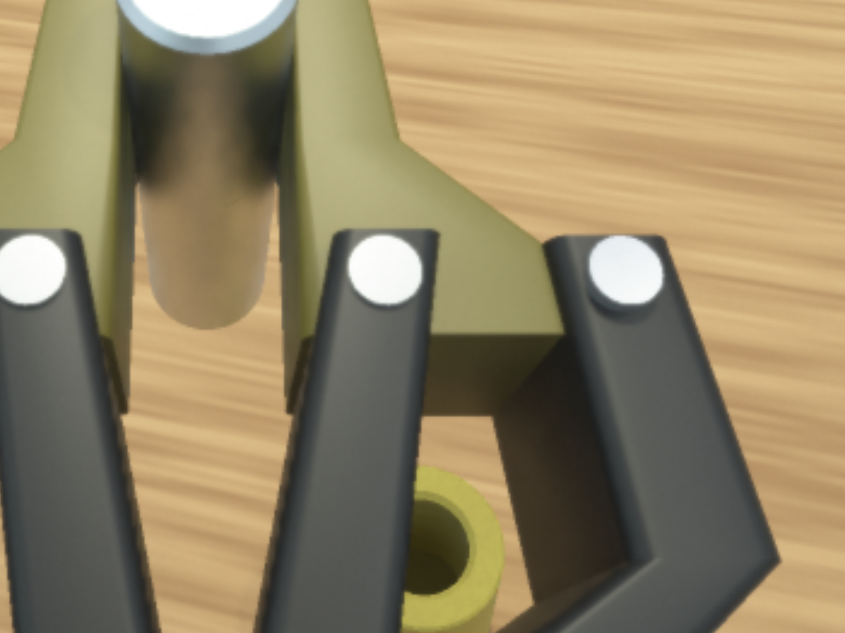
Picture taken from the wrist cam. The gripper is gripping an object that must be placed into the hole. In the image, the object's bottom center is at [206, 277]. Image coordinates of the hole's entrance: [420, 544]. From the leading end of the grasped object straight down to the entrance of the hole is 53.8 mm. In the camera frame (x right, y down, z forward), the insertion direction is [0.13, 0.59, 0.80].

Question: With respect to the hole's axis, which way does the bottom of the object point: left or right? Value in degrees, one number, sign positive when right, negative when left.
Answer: -7

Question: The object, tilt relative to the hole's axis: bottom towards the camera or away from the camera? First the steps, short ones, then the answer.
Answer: If it were straight, the object would be seen about 30° from end-on
It's seen about 21° from end-on
Its back end leans 30 - 21 = 9° towards the camera, so its bottom points away from the camera
=> away

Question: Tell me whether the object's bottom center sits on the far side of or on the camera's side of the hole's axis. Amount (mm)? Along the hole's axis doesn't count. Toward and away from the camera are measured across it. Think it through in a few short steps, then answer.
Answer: Bottom at [206, 277], hole at [420, 544]
Gap along the axis ≈ 53.8 mm
Pushed straight in, it lands at [255, 458]
Its miss has a component of 103.2 px away from the camera
Scale that way ≈ 7.1 px/mm
Offset = 103.2 / 7.1 = 14.5 mm
=> far side, 14.5 mm
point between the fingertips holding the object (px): [207, 31]
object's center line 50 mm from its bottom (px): [206, 28]
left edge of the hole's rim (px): [373, 549]
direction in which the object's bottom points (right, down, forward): [0.00, 0.47, 0.88]
